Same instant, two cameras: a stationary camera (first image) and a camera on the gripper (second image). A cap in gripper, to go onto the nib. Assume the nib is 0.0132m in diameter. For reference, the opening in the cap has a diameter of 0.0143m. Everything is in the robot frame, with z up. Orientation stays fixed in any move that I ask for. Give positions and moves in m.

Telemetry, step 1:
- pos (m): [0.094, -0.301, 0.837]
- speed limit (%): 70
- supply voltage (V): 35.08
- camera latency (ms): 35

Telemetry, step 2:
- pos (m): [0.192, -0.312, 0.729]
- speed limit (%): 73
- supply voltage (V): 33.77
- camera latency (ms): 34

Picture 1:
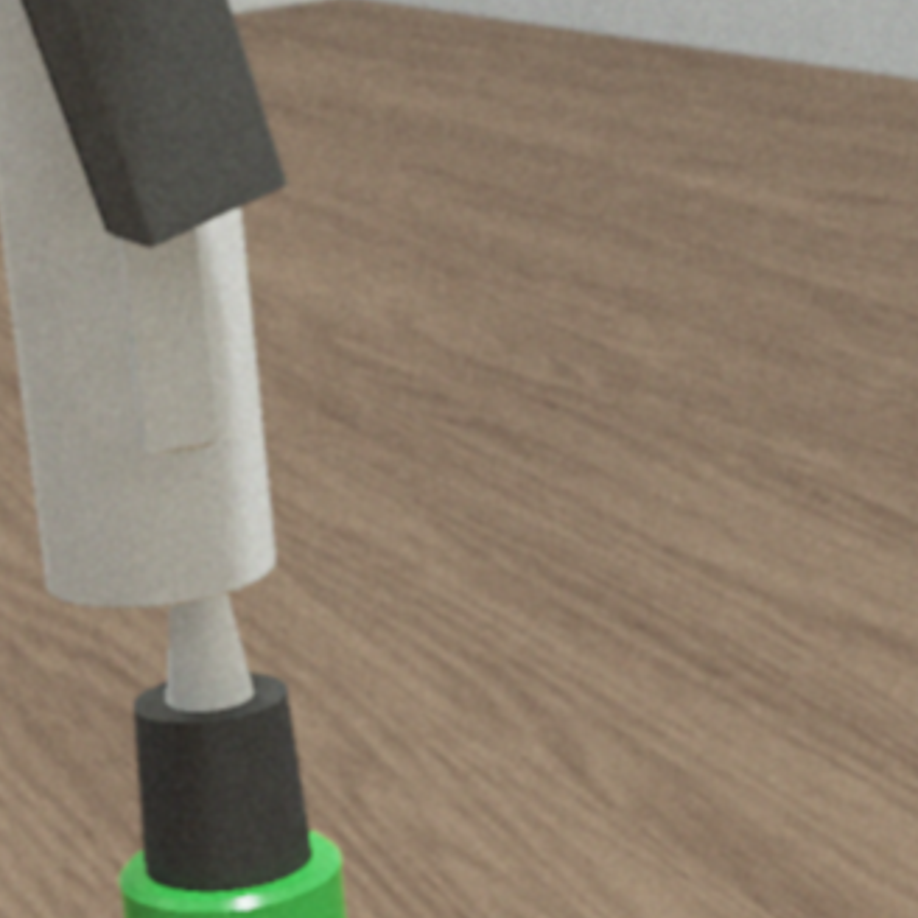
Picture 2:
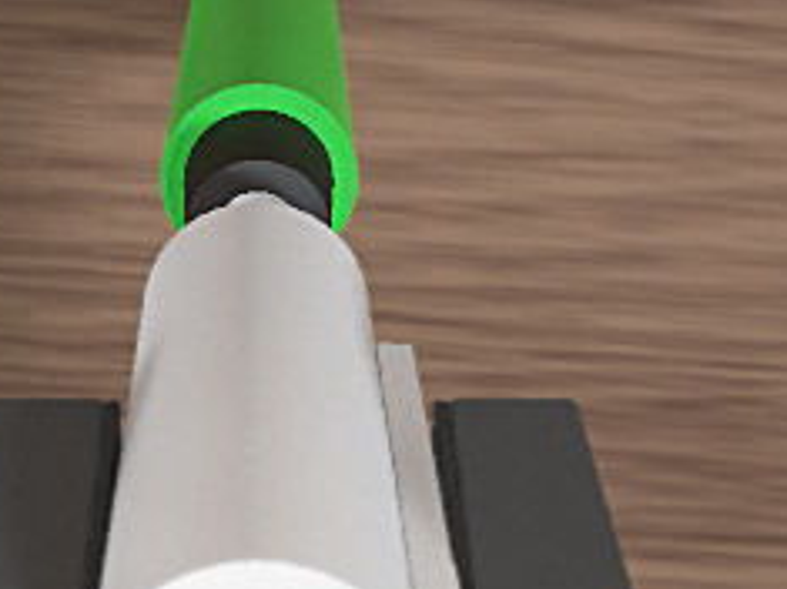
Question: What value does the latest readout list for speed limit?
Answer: 73%
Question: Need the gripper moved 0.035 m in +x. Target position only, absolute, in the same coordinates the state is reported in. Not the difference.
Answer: [0.227, -0.312, 0.729]
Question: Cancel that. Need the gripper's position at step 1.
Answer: [0.094, -0.301, 0.837]
